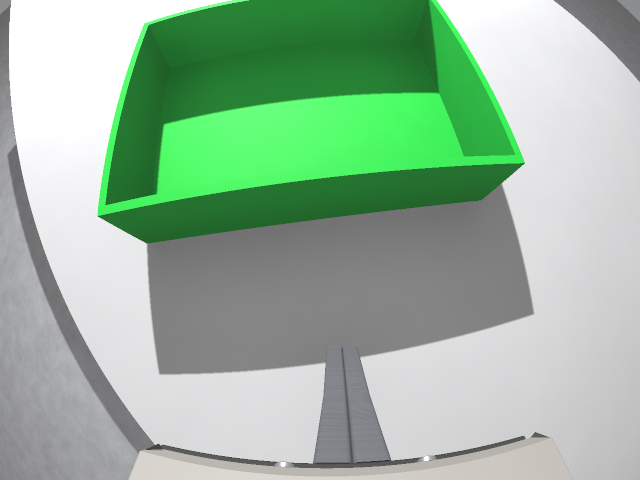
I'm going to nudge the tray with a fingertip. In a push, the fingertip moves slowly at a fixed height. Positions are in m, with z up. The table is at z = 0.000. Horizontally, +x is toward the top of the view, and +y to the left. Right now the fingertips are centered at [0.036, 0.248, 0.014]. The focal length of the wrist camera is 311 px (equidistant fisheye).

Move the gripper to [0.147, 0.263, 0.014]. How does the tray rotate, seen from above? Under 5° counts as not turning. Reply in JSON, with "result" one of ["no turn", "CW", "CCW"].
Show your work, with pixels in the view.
The push goes from [341, 353] to [305, 118].
In the view, it goes mostly up.
The center of mass is at [301, 97].
The push's line passes through the center of mass.
Pushing up, through the center of mass, slides it with almost no turn.
Answer: {"result": "no turn"}

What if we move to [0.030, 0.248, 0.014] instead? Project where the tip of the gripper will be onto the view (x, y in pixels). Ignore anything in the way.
[341, 369]

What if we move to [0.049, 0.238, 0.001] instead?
[359, 322]
